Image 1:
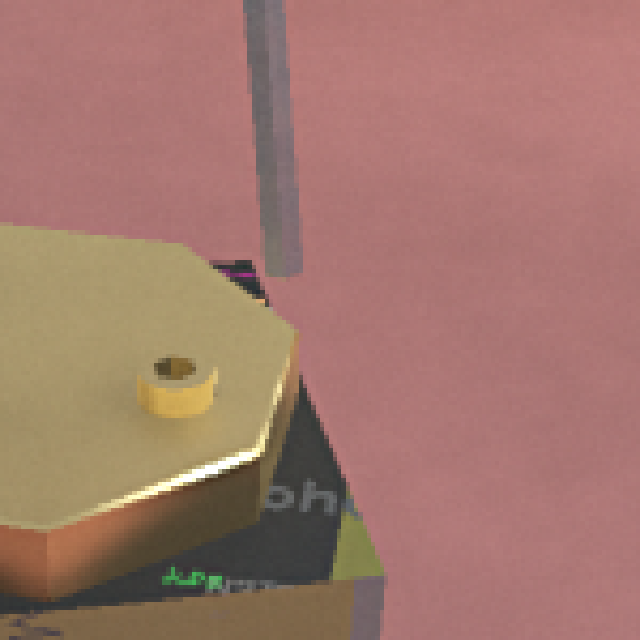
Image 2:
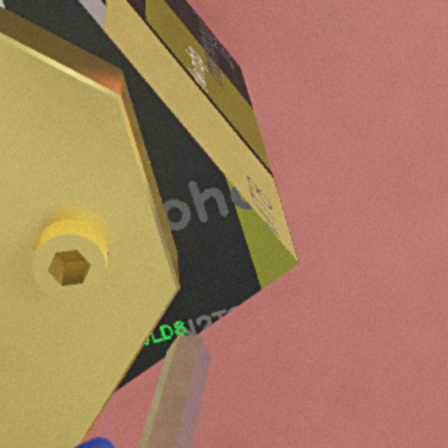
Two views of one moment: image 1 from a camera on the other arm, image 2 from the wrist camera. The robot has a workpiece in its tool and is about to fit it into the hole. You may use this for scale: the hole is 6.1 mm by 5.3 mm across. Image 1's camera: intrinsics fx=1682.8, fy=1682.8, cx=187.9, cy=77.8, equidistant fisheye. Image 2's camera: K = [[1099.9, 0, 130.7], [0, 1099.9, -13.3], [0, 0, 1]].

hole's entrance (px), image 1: (175, 368)
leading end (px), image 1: (284, 272)
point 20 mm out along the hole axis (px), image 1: (175, 234)
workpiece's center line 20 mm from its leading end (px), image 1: (272, 113)
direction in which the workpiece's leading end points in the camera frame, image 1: [0.09, 0.98, 0.20]
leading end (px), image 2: (189, 352)
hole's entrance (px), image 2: (69, 268)
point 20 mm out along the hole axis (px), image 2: (60, 350)
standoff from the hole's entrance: 19.1 mm
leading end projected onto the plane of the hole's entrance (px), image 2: (182, 274)
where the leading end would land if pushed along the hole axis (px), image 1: (279, 403)
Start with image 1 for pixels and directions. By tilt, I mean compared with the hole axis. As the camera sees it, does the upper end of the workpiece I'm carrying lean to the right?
No
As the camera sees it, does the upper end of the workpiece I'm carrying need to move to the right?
Yes
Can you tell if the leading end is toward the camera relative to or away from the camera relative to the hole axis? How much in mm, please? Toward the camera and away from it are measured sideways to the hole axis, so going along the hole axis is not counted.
toward, 8.0 mm
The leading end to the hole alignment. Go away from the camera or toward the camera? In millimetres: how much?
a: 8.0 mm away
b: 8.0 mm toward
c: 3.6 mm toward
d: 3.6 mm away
a
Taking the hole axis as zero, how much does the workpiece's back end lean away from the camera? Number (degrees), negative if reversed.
11
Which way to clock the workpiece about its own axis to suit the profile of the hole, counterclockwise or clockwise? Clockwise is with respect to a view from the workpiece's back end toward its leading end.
counterclockwise
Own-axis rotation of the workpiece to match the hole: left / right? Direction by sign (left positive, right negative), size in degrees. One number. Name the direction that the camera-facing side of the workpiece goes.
-10
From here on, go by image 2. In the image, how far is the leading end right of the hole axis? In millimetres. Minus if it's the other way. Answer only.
15.7
